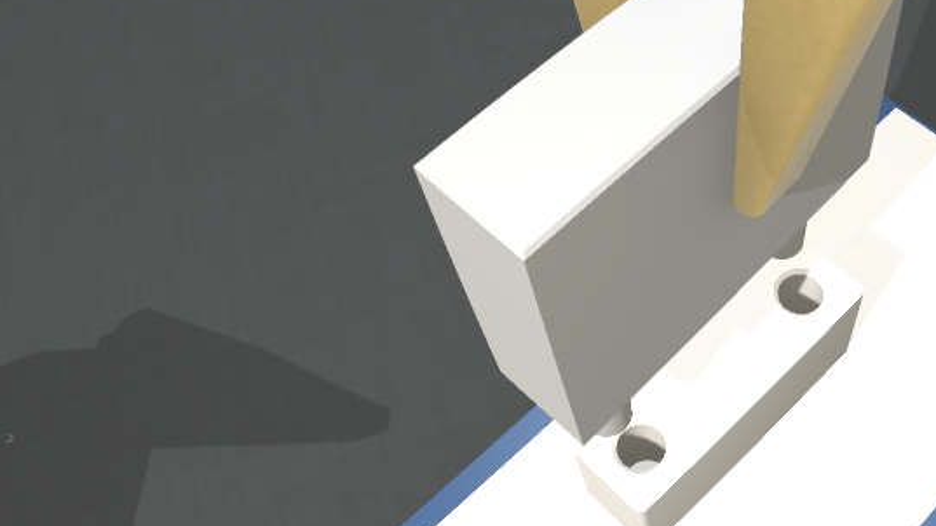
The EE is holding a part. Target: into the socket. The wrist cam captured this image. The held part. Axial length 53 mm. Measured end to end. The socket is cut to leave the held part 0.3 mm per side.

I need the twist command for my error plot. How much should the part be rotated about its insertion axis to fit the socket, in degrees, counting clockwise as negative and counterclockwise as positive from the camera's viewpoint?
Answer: -2°

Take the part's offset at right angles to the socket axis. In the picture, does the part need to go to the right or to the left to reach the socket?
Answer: It needs to go to the right.

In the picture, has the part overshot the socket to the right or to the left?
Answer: It has overshot to the left.

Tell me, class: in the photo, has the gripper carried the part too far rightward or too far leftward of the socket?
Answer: It has carried it too far leftward.

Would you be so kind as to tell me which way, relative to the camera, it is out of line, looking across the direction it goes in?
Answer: Toward the camera

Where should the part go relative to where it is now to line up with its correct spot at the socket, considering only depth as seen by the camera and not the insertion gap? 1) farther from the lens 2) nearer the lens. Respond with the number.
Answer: 1
